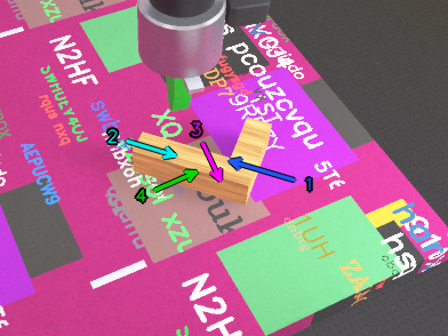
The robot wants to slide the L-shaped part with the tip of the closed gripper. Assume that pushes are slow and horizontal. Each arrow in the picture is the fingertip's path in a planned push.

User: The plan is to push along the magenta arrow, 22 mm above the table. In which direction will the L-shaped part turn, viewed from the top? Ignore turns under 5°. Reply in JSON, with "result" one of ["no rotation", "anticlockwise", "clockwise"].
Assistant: {"result": "anticlockwise"}
